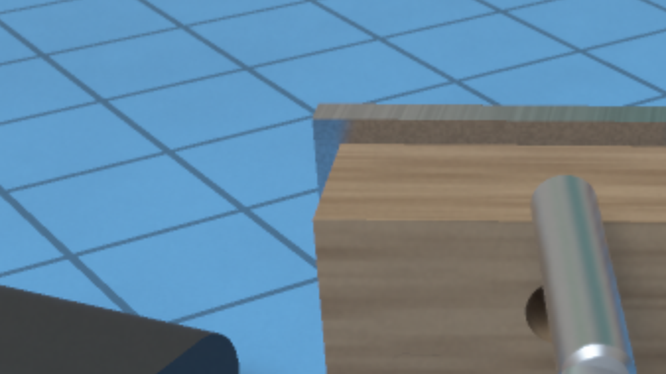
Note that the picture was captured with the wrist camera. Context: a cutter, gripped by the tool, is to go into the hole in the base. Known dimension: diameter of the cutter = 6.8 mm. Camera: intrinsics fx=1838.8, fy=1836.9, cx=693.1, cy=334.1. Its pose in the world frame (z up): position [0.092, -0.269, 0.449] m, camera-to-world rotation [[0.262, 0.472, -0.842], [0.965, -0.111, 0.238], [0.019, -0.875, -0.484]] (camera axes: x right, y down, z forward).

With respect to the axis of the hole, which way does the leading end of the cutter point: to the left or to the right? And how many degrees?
left, 8°
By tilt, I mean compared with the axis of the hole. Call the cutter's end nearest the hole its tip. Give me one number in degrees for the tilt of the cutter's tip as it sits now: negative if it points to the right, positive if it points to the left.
+8°
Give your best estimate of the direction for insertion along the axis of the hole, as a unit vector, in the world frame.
[-0.97, 0.24, 0.00]
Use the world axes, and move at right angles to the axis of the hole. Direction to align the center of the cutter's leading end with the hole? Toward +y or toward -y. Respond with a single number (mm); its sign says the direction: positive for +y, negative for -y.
-0.5
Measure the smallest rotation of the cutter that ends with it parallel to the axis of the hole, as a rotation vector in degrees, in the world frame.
[-1, -4, -8]
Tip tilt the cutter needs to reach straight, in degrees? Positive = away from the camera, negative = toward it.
+4°
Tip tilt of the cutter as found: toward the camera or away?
As found, the tip is tilted 4° toward the camera.
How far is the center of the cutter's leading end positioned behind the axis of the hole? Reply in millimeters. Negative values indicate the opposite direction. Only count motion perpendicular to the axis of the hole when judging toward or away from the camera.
-13.5
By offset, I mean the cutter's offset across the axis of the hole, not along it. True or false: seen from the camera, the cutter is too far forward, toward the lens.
True
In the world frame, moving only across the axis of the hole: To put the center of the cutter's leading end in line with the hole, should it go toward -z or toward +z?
-z
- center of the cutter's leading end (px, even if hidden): (563, 201)
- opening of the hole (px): (561, 313)
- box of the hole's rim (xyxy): [525, 281, 597, 344]
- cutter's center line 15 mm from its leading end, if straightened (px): (557, 269)
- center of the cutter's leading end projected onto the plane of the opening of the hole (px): (564, 195)
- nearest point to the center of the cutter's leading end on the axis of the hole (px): (560, 320)
